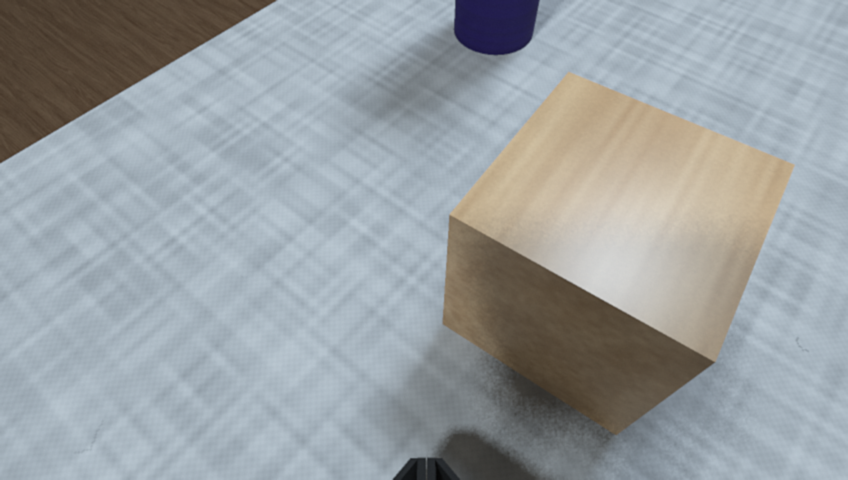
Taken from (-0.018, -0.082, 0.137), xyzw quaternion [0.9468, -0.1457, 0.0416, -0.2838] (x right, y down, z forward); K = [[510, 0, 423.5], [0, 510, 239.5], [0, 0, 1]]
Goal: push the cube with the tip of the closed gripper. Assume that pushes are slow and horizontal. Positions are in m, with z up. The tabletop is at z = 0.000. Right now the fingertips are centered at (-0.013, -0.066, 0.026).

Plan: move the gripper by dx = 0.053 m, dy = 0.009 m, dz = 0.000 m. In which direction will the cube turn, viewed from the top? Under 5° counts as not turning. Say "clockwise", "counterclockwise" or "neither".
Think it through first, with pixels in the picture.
The push goes from (426, 477) to (636, 358).
In the picture, it goes mostly right.
The center of mass is at (592, 256).
The push's line passes below the center of mass.
Pushing right, below the center of mass, turns it counterclockwise.
Answer: counterclockwise
